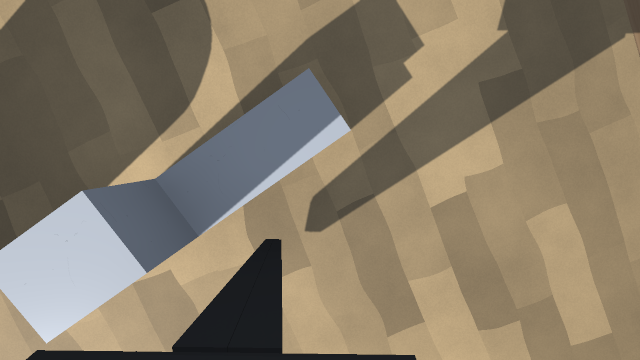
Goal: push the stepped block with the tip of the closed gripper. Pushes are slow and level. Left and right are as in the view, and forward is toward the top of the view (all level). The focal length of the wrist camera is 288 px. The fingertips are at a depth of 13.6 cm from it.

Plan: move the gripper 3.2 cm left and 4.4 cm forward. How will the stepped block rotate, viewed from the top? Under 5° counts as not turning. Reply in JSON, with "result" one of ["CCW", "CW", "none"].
{"result": "CCW"}

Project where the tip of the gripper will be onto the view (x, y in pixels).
(203, 160)

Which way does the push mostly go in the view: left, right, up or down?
up

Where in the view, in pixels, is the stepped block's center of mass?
(178, 205)

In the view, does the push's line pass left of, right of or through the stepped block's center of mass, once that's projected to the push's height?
Right of it
